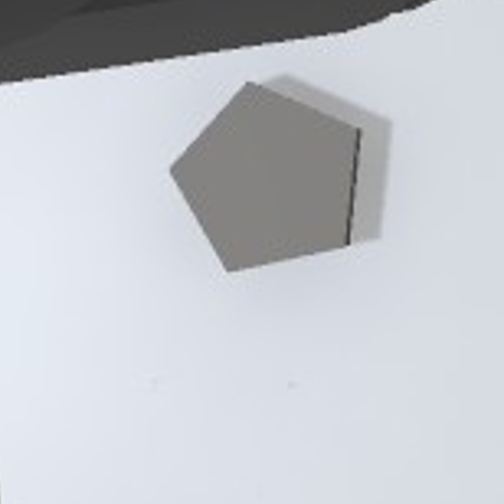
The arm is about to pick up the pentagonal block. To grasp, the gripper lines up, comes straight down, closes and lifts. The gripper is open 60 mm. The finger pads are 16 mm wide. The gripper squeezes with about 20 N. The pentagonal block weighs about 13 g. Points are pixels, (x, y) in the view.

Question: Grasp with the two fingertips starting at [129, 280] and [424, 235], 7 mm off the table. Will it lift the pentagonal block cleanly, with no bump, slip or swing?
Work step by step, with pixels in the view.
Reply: Way in: clear.
The fingers overlap it by 9 mm from their tips.
Width at the pads: 28 mm
Once gripped, the pads press on it about 20° from head-on.
Weight: about 13 g
Center of mass: [273, 179], 13 mm horizontally from the middle of where it's gripped
The pads can hold that.
Answer: Yes.
